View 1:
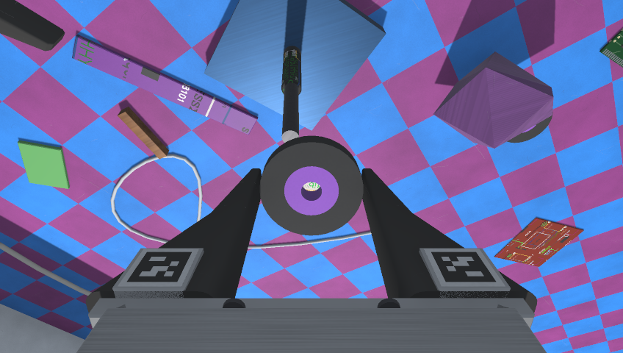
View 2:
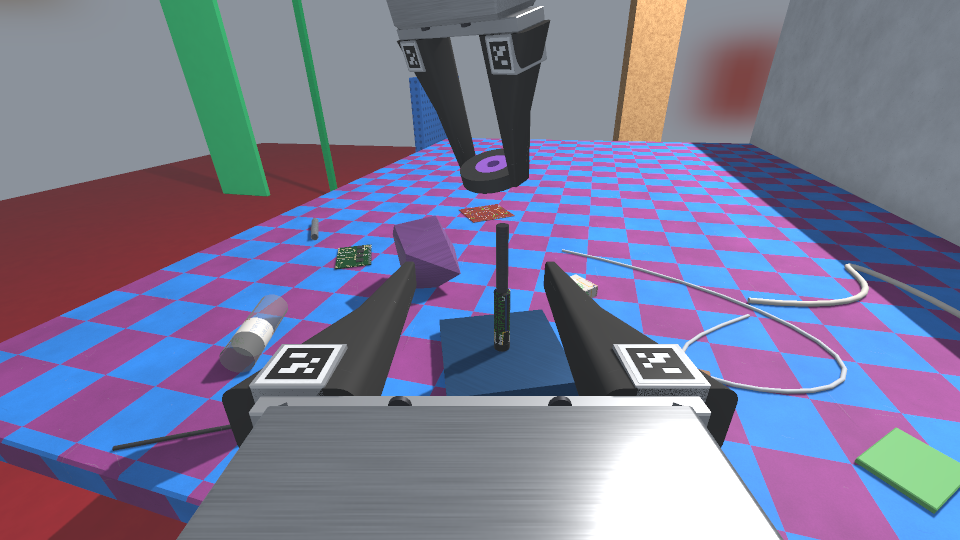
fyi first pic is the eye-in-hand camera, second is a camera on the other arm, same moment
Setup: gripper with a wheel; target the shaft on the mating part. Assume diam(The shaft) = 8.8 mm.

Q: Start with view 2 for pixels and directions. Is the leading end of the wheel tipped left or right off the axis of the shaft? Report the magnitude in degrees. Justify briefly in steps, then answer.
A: Leading end at (495, 176)
10 mm back along its center line: (492, 163)
If it were straight, that would be at (495, 161)
The difference has a component of 2.9 px left
At about 1.52 px/mm, that's 2.9 / 1.52 = 1.9 mm
Its tail end leans asin(1.9 / 10) = 11° that way, so its leading end points right
So: Right, 11°
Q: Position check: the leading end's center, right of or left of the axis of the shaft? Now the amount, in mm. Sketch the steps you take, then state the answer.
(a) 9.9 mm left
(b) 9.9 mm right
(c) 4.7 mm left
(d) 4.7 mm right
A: Leading end at (495, 176), shaft at (502, 225)
Gap along the axis ≈ 31.1 mm
Pushed straight on, it lands at (495, 220)
Its miss has a component of 6.7 px left
Scale that way ≈ 1.43 px/mm
Offset = 6.7 / 1.43 = 4.7 mm
So: c
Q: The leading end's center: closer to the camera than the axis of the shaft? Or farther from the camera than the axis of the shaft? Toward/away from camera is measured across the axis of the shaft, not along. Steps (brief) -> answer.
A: View 2: leading end at (495, 176), shaft at (502, 225)
View 1: leading end at (311, 182), shaft at (290, 137)
Let g be the gap along the axis, d the offset away from view 2's camera, and s the offset to the right in view 2
s ≈ -4.7 mm
In view 2 it looks 32.4 mm out along the axis: 0.94 g + 0.35 d = 32.4
In view 1 it looks 10.1 mm across the axis (right is positive): 0.76 d - 0.65 s = 10.1
Solving: g = 31.0 mm, d = 9.3 mm
So: Farther
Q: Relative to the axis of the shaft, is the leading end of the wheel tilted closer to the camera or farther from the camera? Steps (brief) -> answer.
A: If it were straight, the wheel would be seen about 76° from end-on
It's seen about 64° from end-on
Its tail end leans 76 - 64 = 12° closer to the camera, so its leading end points farther from the camera
So: Farther
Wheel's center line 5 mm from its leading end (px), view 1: (311, 186)
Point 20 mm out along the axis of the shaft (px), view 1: (289, 162)
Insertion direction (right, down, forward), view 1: [-0.03, -0.65, 0.76]
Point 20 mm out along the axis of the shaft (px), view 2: (502, 196)
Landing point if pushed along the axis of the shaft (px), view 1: (309, 142)
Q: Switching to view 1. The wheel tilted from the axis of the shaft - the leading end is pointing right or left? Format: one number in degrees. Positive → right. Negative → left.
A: 2
